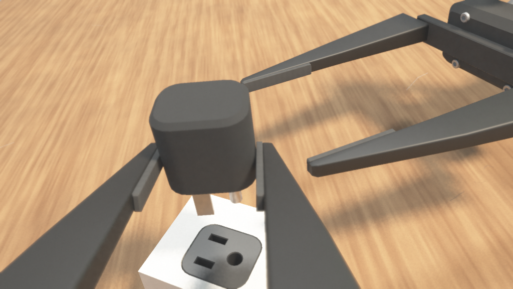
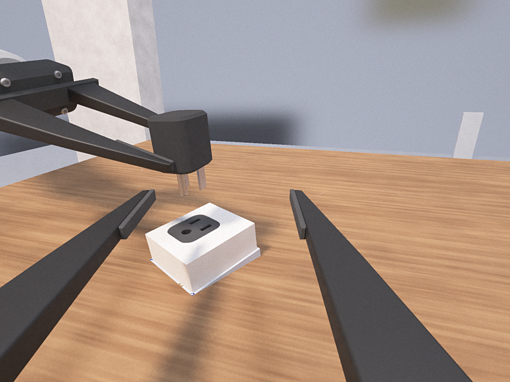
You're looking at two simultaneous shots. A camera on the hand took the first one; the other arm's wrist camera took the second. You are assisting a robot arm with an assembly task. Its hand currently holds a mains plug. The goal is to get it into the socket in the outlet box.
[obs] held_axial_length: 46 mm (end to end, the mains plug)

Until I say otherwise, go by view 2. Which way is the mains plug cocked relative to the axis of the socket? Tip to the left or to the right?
left
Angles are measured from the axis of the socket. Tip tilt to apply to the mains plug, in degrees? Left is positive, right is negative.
-2°
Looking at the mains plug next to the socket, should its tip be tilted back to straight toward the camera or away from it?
Its tip should be tilted back away from the camera.
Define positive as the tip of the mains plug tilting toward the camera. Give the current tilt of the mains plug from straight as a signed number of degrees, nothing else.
3
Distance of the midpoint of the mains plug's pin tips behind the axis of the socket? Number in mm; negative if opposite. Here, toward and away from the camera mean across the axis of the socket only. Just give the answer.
-4.0
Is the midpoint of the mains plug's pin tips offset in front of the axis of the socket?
yes
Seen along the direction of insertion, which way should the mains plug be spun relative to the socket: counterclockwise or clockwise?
It should be spun clockwise.
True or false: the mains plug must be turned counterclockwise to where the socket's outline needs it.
False
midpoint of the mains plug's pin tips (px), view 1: (221, 200)
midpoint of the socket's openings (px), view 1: (222, 254)
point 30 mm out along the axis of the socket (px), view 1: (215, 206)
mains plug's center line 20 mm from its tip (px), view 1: (212, 162)
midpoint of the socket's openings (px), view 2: (193, 227)
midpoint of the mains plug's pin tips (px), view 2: (189, 190)
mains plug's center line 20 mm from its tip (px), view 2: (184, 159)
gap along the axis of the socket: 28.5 mm
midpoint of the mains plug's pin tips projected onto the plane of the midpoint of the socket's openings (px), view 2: (197, 229)
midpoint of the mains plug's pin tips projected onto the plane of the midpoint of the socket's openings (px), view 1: (227, 246)
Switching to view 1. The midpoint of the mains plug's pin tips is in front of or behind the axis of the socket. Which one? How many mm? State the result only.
behind, 3.7 mm
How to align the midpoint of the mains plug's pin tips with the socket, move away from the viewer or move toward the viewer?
toward
